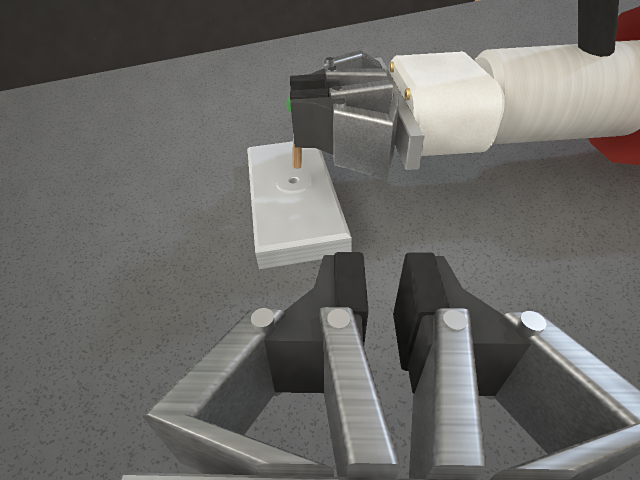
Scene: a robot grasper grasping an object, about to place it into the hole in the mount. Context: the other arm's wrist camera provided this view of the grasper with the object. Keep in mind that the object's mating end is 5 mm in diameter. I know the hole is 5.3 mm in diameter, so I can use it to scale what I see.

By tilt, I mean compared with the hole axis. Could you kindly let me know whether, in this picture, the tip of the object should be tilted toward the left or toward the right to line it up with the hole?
The tip should be tilted toward the right.

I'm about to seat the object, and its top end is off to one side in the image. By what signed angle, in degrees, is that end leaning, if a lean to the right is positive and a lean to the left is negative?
6°

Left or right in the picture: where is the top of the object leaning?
Right

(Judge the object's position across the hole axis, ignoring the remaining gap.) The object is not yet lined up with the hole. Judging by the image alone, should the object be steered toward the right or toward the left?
Toward the left

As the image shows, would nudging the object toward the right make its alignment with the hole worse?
Yes
